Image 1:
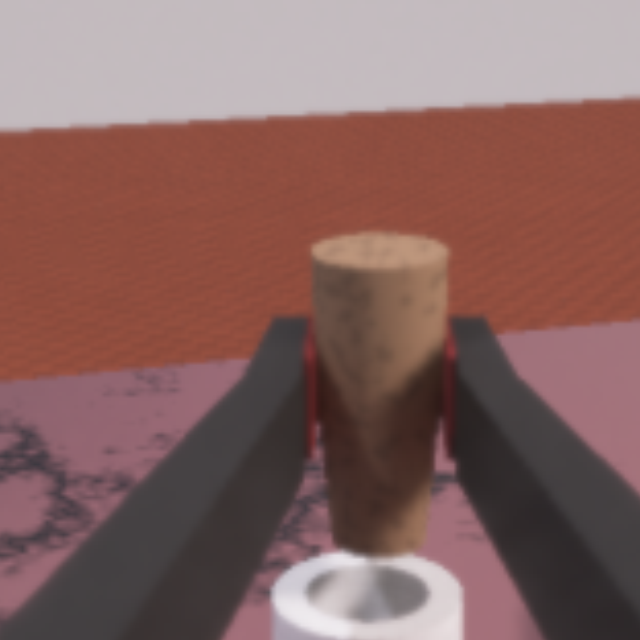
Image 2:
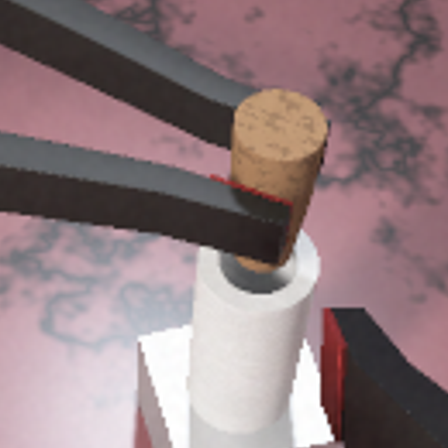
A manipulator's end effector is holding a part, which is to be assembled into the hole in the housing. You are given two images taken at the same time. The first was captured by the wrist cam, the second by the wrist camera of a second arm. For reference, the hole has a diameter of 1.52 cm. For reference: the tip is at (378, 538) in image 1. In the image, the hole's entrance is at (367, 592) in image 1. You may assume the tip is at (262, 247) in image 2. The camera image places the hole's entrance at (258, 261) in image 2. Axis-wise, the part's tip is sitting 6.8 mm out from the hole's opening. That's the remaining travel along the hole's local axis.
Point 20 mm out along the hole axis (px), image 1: (367, 437)
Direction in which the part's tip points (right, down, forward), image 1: [0.00, 0.95, 0.31]
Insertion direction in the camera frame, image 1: [0.00, 0.95, 0.31]
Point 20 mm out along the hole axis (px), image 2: (268, 197)
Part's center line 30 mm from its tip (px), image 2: (277, 145)
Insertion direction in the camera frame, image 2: [-0.01, 0.53, 0.85]
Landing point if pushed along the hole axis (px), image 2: (259, 267)
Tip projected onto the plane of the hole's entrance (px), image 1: (378, 590)
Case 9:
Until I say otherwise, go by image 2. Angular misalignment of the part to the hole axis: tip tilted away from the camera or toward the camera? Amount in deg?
0 degrees
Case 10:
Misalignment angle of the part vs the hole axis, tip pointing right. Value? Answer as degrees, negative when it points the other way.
0
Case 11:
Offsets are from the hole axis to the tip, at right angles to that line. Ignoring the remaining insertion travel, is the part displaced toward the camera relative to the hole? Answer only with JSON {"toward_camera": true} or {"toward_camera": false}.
{"toward_camera": true}
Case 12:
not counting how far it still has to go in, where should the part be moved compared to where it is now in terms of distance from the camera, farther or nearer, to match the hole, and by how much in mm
farther, 1.5 mm
